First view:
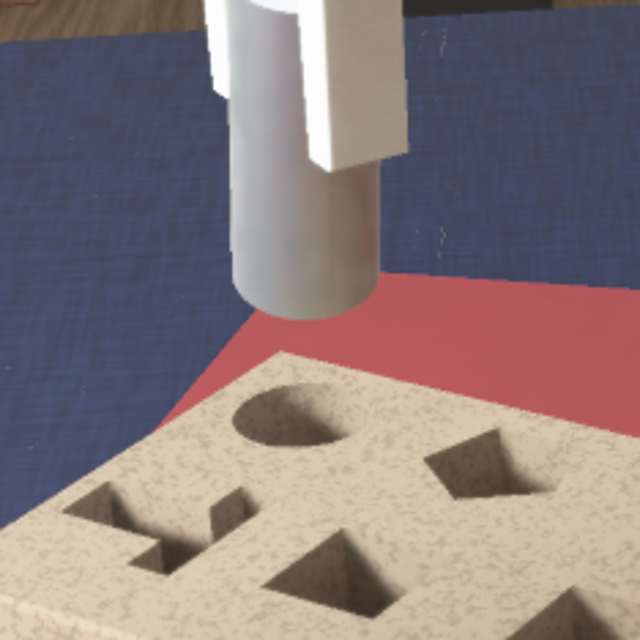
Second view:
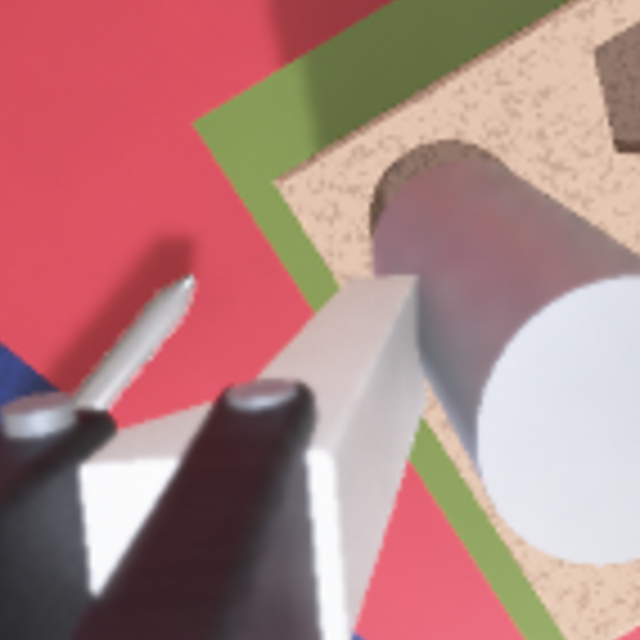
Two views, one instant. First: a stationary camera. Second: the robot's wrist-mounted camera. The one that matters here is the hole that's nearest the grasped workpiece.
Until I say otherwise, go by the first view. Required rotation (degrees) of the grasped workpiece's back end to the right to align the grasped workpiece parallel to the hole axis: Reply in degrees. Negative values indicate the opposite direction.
-4

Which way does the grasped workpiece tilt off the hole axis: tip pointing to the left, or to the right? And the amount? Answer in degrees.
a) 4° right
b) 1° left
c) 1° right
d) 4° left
d

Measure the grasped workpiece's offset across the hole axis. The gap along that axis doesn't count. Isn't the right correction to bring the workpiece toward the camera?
No

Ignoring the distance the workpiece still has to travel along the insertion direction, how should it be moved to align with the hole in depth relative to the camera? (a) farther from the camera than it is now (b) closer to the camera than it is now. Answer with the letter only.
a

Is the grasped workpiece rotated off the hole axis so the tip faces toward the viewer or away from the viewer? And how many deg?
16° away

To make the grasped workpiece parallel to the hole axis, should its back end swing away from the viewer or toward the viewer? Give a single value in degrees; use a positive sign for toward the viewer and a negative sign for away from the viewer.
-16

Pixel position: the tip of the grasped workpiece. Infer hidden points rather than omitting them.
(306, 272)

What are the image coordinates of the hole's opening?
(305, 414)

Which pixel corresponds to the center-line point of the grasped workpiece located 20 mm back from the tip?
(305, 183)

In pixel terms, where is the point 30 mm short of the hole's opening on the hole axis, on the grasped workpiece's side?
(291, 264)

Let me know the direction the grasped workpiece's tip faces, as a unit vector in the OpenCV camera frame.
[-0.05, 0.80, 0.60]

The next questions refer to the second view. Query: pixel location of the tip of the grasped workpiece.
(465, 251)

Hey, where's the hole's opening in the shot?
(449, 219)

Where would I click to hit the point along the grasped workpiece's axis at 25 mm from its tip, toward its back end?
(509, 299)

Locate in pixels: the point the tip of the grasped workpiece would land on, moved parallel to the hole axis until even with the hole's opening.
(477, 214)

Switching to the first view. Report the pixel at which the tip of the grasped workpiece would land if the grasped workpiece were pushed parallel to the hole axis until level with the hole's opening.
(319, 423)
